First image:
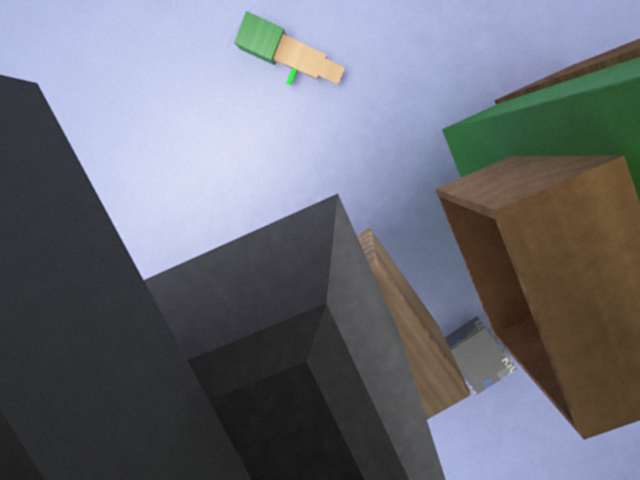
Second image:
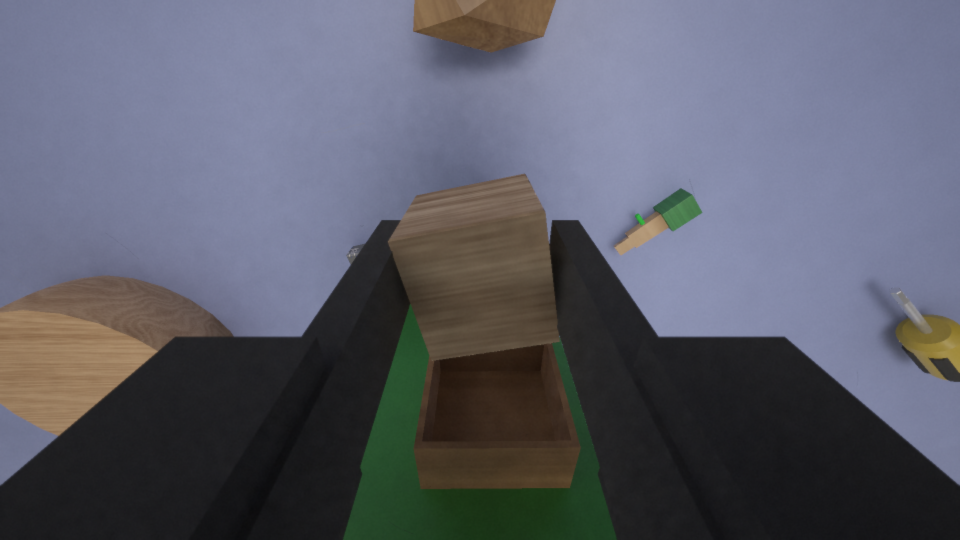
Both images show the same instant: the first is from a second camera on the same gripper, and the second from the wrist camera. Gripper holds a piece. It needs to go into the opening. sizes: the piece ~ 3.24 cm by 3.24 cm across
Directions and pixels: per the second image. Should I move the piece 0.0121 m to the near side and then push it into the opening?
Not yet. Swing the piece's rear end 11 deg right, pivoting on its leading end. Then make that move, and slide it straight in.
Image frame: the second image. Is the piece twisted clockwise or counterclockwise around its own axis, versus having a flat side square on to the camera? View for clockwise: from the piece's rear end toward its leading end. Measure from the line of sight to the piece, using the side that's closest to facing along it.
clockwise
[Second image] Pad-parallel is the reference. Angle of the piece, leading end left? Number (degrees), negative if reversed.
-11
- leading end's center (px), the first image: (413, 298)
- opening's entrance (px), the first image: (494, 290)
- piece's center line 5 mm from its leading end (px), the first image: (394, 310)
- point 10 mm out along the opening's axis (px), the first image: (445, 309)
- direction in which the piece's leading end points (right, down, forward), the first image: [0.81, -0.56, -0.18]
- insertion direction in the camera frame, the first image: [0.91, -0.40, -0.12]
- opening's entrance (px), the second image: (493, 380)
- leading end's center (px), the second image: (492, 313)
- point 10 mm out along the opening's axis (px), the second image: (494, 355)
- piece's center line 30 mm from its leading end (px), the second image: (471, 218)
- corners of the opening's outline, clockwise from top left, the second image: (437, 337), (545, 337), (571, 440), (421, 441)
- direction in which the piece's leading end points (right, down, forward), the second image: [0.20, 0.86, 0.47]
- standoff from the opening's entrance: 0.0145 m
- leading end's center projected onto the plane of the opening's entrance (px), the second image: (491, 350)
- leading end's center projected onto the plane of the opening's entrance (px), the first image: (475, 273)
